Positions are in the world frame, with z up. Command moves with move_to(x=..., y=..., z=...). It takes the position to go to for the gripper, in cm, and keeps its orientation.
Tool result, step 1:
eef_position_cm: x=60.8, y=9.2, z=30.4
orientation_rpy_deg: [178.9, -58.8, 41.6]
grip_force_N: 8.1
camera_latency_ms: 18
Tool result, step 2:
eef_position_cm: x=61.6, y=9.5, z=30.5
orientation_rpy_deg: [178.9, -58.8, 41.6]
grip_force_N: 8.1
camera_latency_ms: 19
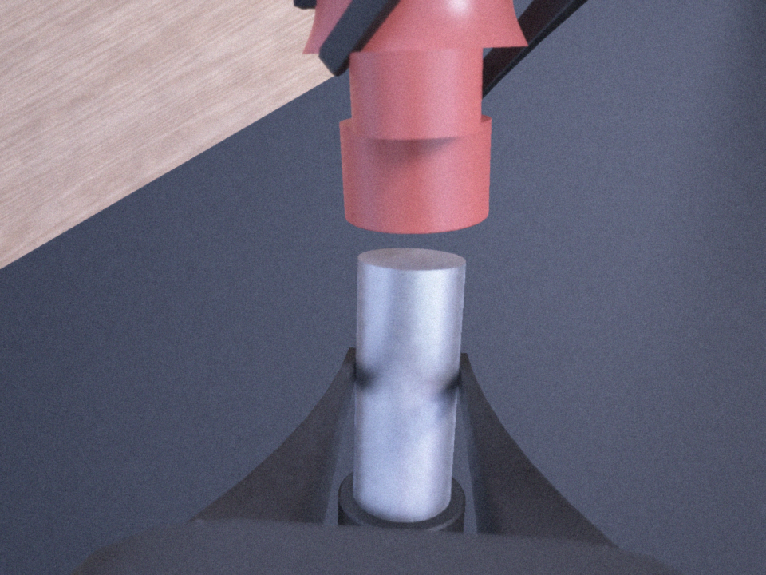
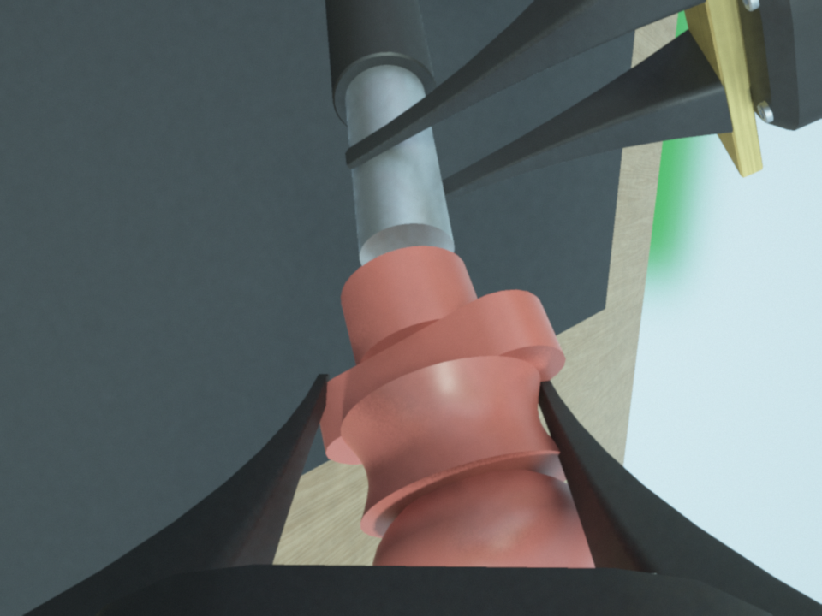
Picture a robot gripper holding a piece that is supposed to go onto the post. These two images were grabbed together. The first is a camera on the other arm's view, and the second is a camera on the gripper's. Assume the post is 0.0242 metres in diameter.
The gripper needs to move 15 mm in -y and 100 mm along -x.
move_to(x=51.6, y=8.0, z=30.5)

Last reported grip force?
8.1 N

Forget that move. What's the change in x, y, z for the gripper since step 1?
x=0.8, y=0.3, z=0.1

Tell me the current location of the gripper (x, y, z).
x=61.6, y=9.5, z=30.5
